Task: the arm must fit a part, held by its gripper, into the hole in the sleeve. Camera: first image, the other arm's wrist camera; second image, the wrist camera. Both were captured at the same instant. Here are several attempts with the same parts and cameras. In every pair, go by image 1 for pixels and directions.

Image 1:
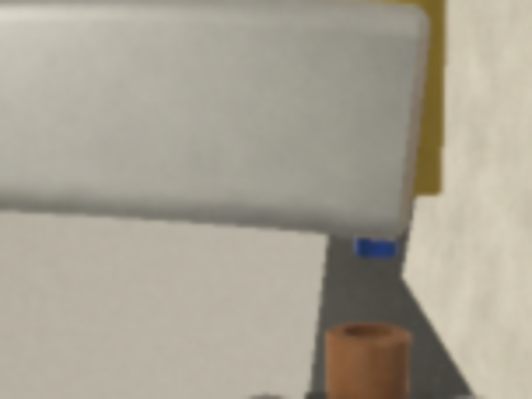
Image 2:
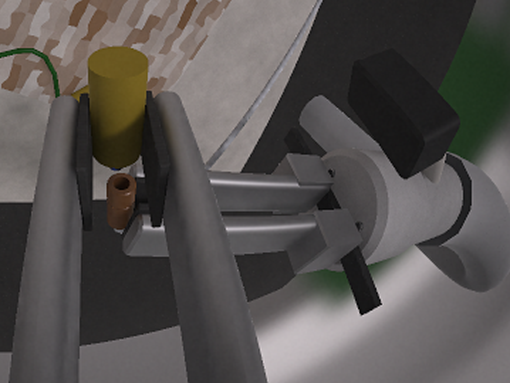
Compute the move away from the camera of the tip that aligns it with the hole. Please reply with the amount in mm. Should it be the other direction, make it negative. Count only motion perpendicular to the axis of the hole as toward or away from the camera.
-1.9

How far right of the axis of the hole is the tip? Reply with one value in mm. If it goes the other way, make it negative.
+0.7

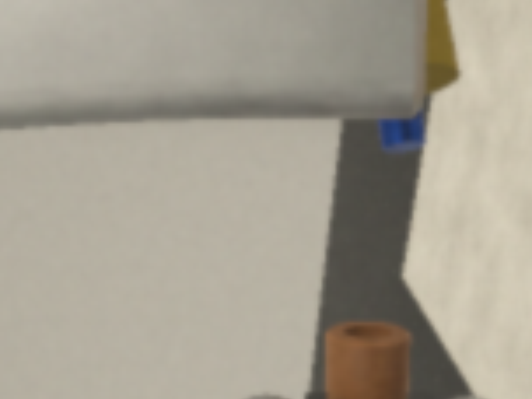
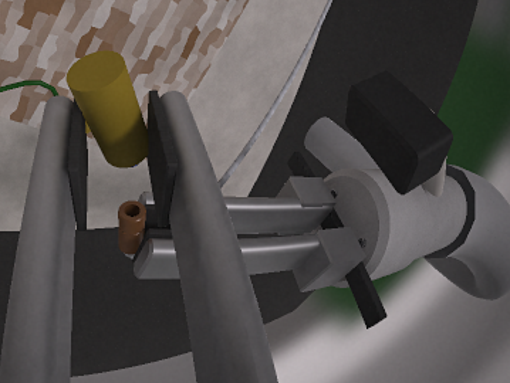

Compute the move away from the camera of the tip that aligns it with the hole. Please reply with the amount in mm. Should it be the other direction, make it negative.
-0.2

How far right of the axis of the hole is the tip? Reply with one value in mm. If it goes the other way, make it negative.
+3.7

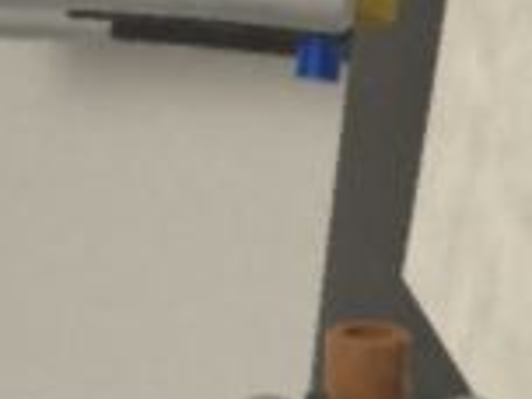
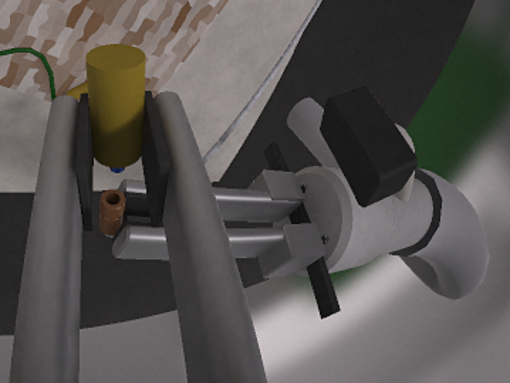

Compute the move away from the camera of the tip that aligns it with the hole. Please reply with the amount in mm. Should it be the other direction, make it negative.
-0.2

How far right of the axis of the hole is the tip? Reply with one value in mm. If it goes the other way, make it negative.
-6.0

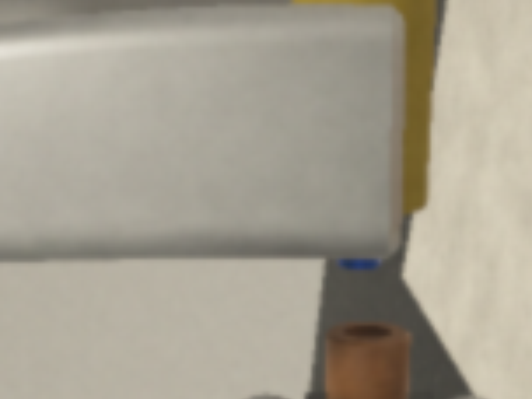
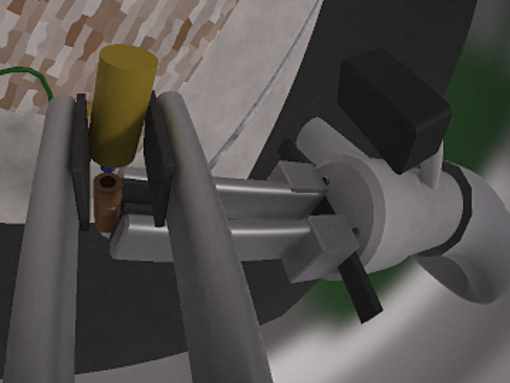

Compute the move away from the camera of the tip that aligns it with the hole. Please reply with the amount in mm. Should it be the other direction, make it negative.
-0.1

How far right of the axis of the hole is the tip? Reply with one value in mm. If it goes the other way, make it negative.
-1.2
